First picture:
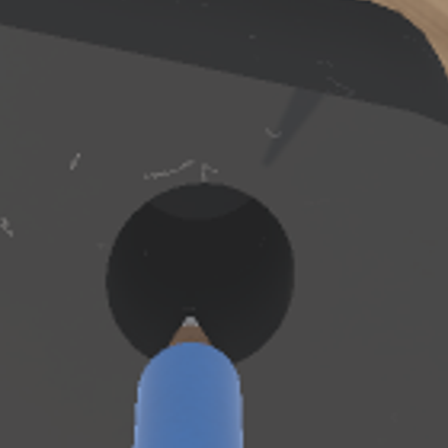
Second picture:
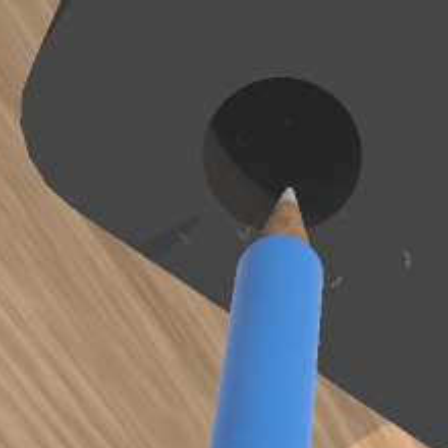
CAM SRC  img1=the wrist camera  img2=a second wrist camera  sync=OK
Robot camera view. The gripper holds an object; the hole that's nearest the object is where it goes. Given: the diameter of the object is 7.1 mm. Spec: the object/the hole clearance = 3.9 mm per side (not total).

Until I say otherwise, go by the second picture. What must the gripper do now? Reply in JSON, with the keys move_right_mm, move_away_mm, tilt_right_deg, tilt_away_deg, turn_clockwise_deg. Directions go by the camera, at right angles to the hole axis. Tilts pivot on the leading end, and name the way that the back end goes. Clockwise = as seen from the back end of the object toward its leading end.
{"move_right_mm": -1.0, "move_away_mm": 0.6, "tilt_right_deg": 0, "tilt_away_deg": 0, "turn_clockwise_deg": 0}
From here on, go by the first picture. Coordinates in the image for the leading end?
(190, 321)
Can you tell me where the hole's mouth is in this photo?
(201, 277)
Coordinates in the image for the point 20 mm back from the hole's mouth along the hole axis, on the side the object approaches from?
(201, 364)
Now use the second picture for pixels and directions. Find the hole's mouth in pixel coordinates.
(281, 158)
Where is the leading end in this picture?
(289, 191)
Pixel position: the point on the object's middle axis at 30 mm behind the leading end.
(269, 370)
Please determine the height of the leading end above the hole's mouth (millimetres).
7.9 mm
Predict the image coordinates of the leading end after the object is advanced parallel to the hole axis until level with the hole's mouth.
(293, 152)
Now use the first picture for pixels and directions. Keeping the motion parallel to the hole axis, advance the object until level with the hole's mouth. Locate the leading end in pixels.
(190, 289)
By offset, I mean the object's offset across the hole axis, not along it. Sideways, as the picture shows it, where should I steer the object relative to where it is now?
Further right
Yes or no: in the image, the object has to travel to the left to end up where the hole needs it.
No
